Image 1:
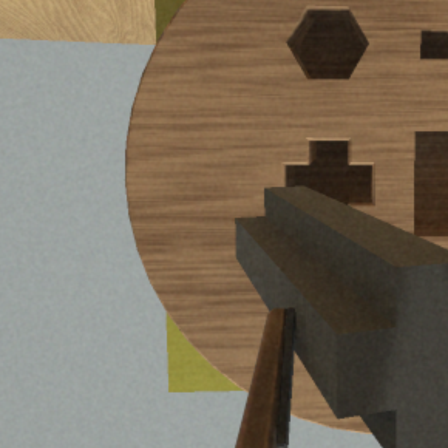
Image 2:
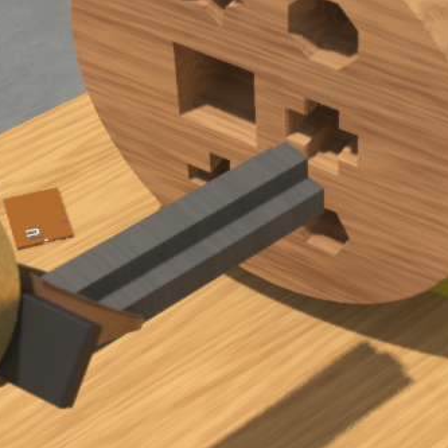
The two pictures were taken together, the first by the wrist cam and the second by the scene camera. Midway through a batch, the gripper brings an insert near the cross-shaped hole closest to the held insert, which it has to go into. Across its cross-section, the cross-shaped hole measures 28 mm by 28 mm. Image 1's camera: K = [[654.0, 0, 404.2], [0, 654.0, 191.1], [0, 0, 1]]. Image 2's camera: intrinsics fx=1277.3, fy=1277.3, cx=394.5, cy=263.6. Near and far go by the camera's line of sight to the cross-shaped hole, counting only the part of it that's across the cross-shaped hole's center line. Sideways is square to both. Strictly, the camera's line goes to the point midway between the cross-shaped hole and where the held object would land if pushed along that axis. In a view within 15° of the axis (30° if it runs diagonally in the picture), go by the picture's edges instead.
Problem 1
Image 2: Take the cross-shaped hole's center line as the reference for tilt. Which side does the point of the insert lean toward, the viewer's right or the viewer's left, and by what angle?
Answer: The viewer's right, 15.0°
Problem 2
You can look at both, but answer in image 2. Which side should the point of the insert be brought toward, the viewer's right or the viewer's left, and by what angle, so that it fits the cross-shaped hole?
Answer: The viewer's left, 15.0°
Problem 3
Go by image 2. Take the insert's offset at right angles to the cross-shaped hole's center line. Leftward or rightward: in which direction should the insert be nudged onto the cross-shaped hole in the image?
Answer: Leftward
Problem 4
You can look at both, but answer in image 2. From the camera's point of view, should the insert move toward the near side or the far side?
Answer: Toward the far side.
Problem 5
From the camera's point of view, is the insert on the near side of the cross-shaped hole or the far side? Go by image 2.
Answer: The near side.
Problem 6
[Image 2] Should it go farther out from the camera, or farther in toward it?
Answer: Farther out from the camera, 14.2 mm.
